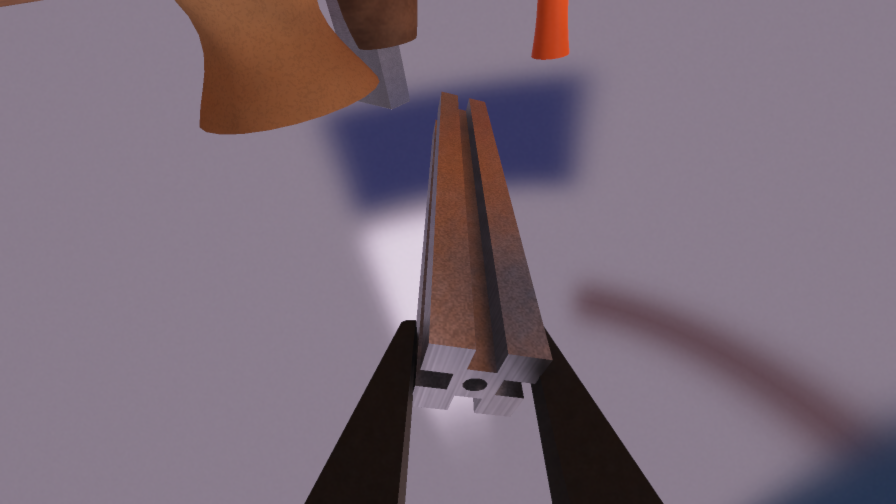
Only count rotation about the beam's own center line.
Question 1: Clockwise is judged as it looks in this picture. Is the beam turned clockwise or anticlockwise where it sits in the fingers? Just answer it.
clockwise
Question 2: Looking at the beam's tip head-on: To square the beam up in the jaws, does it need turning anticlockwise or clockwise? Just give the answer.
clockwise
